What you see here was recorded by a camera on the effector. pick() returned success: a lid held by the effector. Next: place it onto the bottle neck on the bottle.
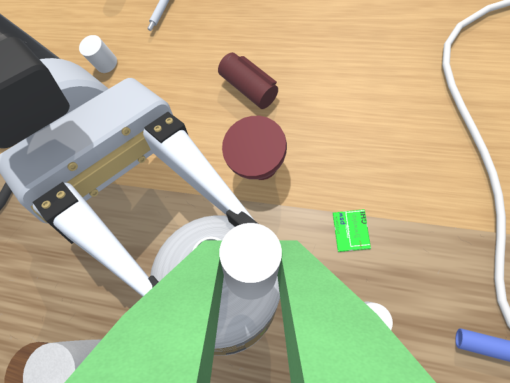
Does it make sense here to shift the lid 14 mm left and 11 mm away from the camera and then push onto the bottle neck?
Yes. It's already straight, so go ahead.

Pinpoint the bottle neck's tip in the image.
(210, 253)

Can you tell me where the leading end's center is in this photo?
(250, 272)

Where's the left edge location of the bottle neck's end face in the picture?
(191, 257)

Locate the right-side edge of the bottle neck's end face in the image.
(228, 250)

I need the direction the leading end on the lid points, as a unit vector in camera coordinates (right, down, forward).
[-0.01, 0.48, 0.88]

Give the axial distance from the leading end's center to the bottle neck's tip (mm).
2 mm

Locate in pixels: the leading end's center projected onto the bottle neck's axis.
(209, 252)

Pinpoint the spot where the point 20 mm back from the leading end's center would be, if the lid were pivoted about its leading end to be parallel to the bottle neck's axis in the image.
(250, 256)

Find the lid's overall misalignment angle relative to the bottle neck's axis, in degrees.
0 degrees
